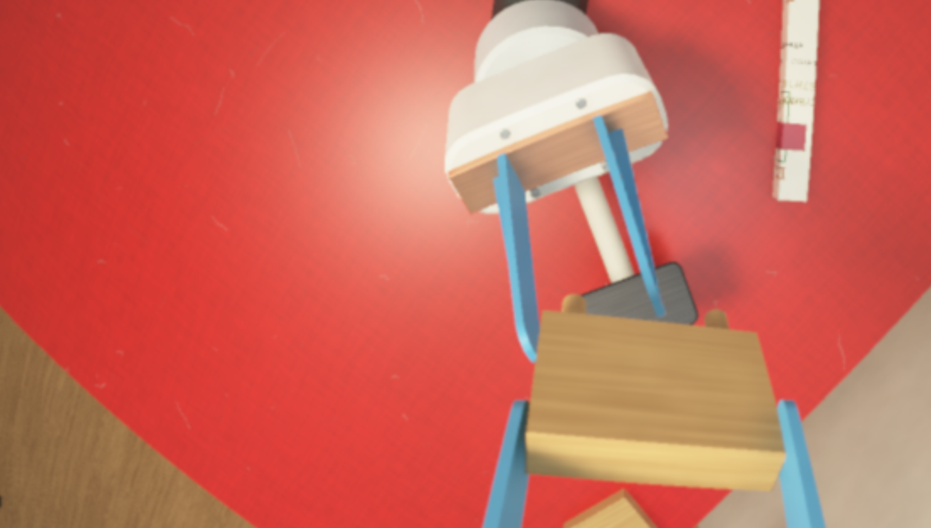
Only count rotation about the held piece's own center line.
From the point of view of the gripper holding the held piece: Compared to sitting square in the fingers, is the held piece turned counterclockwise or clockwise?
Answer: Clockwise
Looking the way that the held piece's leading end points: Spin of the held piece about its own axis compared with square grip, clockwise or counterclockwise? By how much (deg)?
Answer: Clockwise, 10°
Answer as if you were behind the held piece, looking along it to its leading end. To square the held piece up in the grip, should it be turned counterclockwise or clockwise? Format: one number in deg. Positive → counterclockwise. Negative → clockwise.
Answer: +10
